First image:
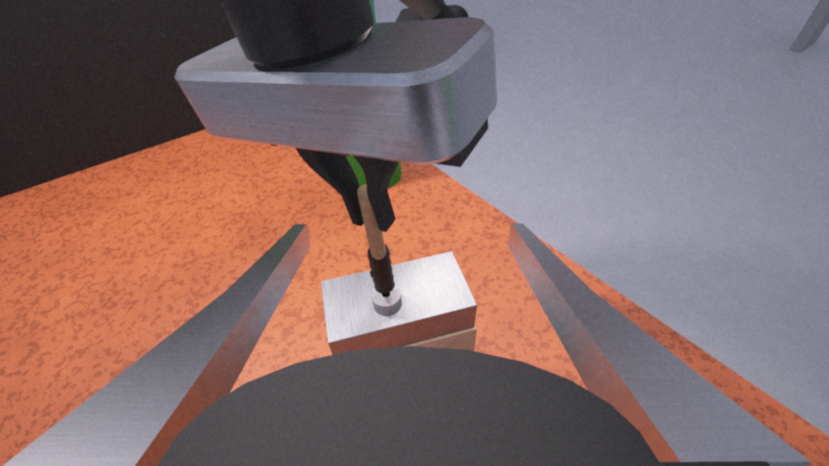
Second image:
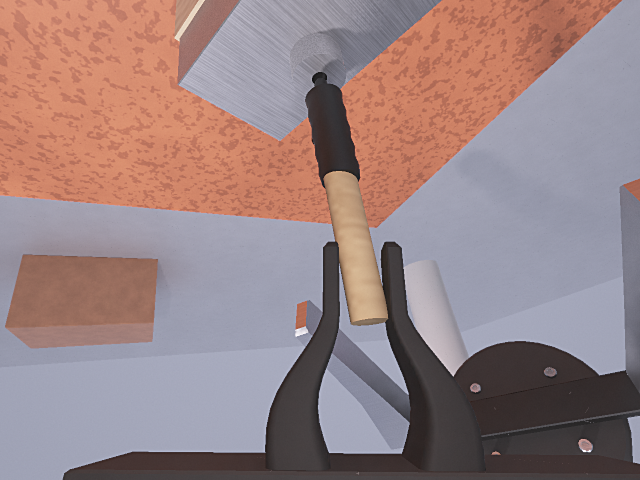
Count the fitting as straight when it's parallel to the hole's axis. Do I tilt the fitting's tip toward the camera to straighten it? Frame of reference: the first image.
Yes.
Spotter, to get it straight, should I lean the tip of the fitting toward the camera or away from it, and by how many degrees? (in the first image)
Toward the camera, 3°
